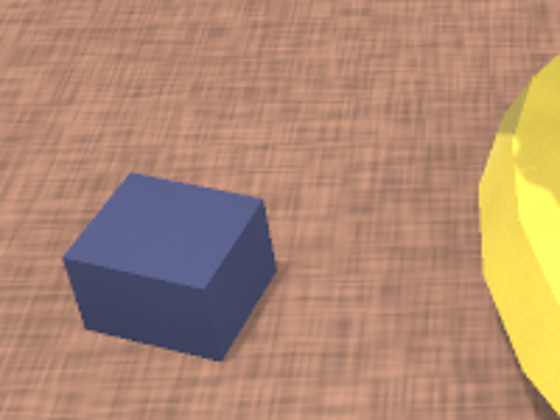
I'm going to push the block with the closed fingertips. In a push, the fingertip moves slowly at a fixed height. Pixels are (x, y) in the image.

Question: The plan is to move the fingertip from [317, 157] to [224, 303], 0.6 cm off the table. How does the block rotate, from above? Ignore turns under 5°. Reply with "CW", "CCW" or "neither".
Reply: CW
